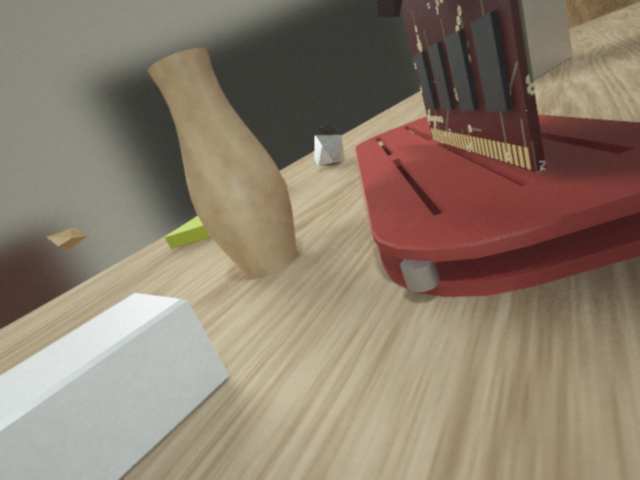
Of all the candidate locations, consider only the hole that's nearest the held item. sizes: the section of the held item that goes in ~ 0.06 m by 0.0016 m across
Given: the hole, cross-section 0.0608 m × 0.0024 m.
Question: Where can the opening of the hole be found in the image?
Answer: (470, 156)

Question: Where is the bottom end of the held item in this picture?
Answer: (471, 150)

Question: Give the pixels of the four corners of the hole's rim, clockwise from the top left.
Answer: (436, 144), (444, 141), (537, 180), (521, 185)

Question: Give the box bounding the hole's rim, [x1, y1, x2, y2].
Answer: [436, 141, 537, 185]

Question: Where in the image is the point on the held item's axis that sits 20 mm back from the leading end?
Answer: (452, 60)

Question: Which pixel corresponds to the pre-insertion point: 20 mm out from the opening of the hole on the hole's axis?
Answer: (449, 70)

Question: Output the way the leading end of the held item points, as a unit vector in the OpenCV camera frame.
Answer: [0.33, 0.89, 0.31]

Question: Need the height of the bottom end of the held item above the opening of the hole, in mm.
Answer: 2 mm

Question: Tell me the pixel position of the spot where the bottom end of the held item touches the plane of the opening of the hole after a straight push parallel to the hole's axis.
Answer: (472, 157)

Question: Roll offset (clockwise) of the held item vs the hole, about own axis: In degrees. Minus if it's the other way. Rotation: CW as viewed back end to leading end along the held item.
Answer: -3.0

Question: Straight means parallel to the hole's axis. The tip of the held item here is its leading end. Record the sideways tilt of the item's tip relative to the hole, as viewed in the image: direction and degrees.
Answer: Left, 2.1°

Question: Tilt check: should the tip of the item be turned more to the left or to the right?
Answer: right

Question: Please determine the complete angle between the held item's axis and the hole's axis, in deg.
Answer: 2.2°
